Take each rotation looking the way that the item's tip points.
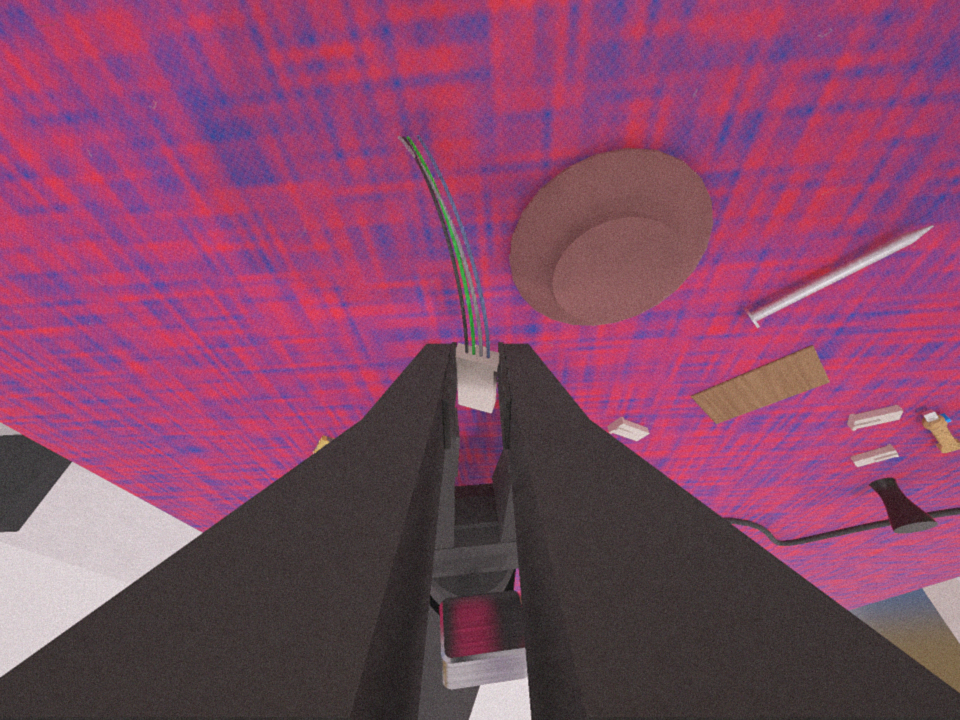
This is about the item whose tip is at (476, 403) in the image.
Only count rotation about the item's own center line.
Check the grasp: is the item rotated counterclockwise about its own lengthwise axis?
No
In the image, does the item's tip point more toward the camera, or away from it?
Away
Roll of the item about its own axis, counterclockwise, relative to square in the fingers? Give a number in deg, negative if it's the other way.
-17.3
